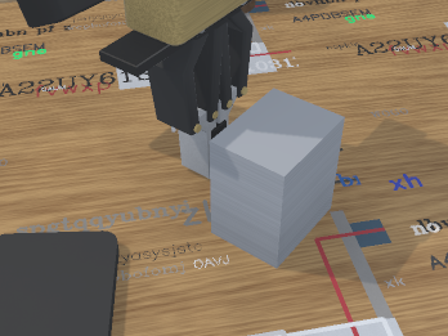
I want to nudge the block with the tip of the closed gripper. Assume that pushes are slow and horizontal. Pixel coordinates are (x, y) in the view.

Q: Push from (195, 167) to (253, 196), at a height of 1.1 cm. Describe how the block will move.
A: It slides along with almost no turn.
